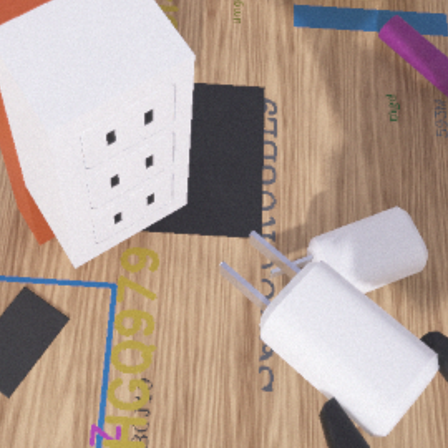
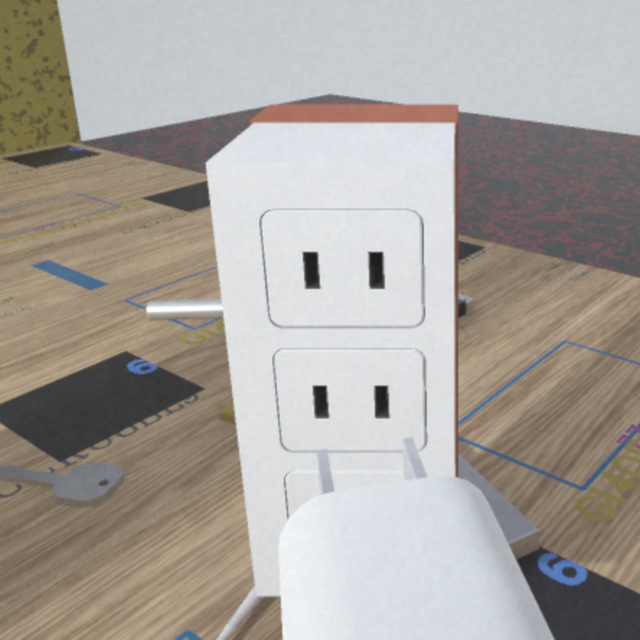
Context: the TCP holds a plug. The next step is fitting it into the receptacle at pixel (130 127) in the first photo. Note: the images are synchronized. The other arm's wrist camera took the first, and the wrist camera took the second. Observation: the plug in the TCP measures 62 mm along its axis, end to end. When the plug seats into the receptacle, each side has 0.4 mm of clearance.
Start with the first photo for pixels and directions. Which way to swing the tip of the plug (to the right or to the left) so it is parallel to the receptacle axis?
Right
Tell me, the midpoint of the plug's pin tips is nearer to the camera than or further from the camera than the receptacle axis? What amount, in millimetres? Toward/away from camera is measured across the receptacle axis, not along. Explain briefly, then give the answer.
The first photo: tip at (235, 251), receptacle at (130, 127)
The second photo: tip at (365, 461), receptacle at (344, 270)
Let g be the gap along the axis, d the offset away from the first photo's camera, and s the offset to the right in the first photo
s ≈ 5.1 mm
In the first photo it looks 45.9 mm out along the axis: 0.91 g + 0.41 d = 45.9
In the second photo it looks 12.7 mm across the axis (right is positive): 0.58 d + 0.81 s = 12.7
Solving: g = 43.8 mm, d = 14.8 mm
Final answer: Further, 14.8 mm
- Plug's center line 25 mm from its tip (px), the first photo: (303, 309)
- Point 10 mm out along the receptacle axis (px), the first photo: (148, 154)
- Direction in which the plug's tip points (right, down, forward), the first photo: [-0.73, -0.56, 0.40]
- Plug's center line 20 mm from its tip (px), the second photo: (387, 545)
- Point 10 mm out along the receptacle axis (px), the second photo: (336, 291)
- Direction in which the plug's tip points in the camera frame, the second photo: [-0.25, -0.29, 0.93]
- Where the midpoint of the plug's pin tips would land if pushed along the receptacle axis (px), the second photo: (390, 330)
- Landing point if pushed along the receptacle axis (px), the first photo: (155, 134)
